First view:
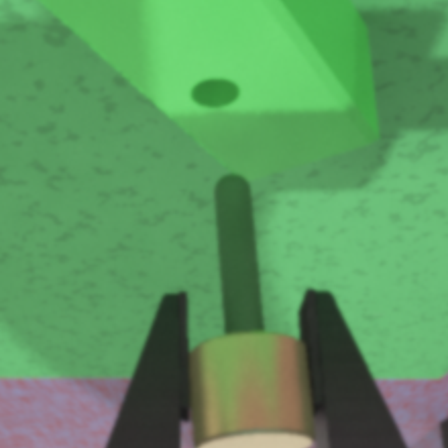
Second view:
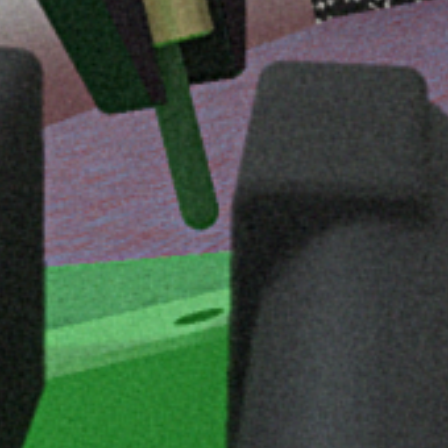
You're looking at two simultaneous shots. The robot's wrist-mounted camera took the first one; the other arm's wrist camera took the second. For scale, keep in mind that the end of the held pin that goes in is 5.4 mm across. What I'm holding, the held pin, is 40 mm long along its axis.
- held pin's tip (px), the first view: (231, 176)
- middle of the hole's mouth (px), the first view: (215, 93)
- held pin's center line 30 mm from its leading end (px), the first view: (248, 375)
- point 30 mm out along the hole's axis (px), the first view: (222, 285)
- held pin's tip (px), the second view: (204, 229)
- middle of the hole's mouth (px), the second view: (198, 316)
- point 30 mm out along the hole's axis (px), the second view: (147, 110)
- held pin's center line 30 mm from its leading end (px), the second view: (152, 21)
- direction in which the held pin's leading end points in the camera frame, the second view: [0.23, 0.97, 0.07]
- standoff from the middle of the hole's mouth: 11.9 mm
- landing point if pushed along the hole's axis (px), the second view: (224, 310)
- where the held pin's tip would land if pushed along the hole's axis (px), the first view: (227, 105)
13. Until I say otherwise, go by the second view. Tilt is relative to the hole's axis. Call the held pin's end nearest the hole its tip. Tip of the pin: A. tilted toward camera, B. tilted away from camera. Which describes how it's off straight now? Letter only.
A
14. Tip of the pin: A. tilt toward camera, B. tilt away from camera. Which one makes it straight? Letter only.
B
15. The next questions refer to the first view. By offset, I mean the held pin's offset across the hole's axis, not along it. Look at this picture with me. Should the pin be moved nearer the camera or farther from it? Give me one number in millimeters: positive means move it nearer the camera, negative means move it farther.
+3.3 mm
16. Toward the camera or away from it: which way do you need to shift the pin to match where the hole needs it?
Toward
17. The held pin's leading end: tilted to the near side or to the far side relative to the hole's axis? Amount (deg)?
far side, 2 degrees
